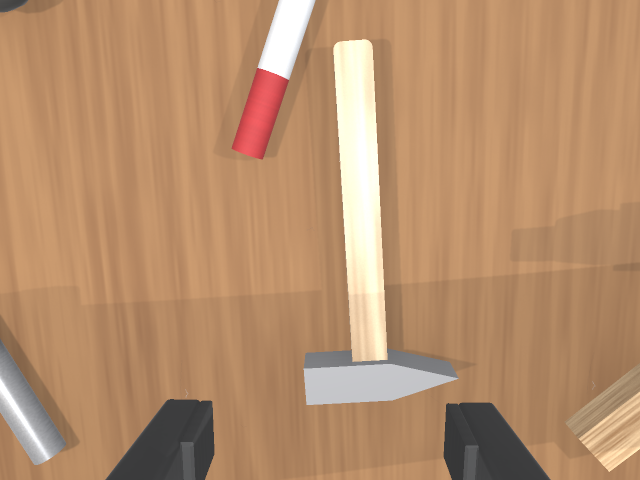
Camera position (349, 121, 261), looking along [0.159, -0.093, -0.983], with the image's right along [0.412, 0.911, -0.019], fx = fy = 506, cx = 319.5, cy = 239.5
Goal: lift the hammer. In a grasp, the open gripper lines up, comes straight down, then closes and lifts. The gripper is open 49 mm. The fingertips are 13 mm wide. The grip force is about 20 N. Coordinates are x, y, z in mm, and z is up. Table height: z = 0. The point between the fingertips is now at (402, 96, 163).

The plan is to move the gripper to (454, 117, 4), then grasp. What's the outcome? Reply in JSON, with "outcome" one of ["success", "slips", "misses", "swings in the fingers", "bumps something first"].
{"outcome": "bumps something first"}

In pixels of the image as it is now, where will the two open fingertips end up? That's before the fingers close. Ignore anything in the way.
(358, 330) and (450, 331)

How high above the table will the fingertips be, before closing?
4 mm

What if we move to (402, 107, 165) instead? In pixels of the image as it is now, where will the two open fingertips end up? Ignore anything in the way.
(258, 413) and (496, 416)

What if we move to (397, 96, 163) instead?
(202, 405) and (434, 407)
